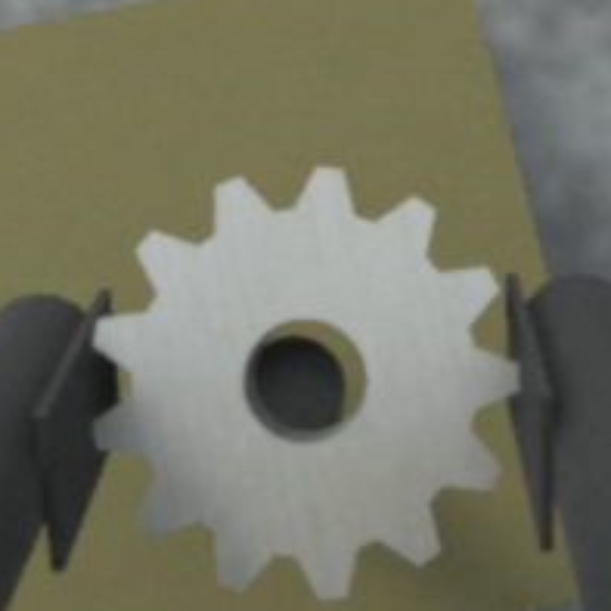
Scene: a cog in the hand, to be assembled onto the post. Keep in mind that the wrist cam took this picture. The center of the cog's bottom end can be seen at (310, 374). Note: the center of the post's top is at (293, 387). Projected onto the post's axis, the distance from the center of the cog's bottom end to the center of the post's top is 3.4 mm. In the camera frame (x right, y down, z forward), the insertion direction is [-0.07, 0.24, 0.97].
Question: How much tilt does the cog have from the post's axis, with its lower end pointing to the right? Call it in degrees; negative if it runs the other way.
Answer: 2

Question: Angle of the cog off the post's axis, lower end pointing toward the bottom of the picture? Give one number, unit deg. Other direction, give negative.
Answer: -9

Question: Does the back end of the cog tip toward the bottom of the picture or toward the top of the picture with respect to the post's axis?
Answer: down

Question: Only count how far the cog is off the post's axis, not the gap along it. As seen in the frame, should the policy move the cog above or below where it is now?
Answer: Below

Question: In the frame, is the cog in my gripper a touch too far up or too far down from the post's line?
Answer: up

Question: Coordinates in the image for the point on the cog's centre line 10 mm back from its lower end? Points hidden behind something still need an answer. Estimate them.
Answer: (307, 378)

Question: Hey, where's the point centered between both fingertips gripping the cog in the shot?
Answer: (312, 347)

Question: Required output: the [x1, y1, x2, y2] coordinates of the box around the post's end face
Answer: [241, 335, 345, 439]

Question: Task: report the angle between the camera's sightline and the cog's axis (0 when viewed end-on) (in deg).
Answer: 3

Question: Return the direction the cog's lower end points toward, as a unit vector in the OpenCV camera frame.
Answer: [-0.04, 0.10, 0.99]

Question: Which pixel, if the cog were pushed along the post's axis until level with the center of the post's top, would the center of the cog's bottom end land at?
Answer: (310, 378)

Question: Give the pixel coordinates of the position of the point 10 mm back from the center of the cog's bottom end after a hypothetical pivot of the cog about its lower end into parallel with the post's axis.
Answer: (310, 363)

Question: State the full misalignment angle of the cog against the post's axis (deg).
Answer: 9
